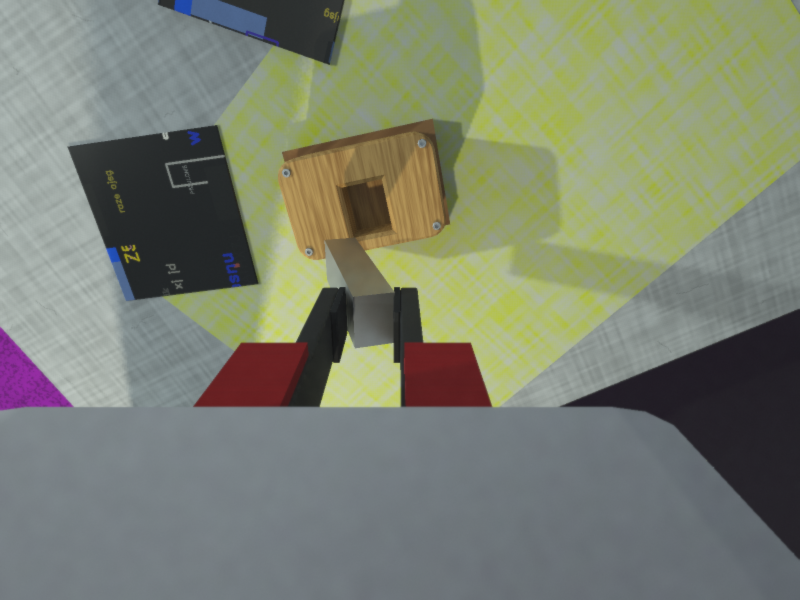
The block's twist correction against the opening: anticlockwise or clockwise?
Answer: The twist correction is anticlockwise.

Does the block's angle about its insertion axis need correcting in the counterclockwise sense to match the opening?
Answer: Yes.

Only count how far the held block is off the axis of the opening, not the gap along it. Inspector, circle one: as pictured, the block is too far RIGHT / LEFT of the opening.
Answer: Left

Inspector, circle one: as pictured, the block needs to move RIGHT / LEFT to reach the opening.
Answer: Right

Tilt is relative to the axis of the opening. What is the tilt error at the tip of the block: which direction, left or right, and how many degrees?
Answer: Left, 16°

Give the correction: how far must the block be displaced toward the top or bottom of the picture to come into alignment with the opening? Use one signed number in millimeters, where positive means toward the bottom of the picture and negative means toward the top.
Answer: -20 mm

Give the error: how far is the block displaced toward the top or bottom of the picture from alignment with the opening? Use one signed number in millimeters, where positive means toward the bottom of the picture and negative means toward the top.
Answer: +20 mm

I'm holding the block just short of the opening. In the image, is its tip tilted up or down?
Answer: Up

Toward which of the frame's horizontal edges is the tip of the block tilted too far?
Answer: Toward the top edge

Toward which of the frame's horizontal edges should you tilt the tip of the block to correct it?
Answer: Toward the bottom edge
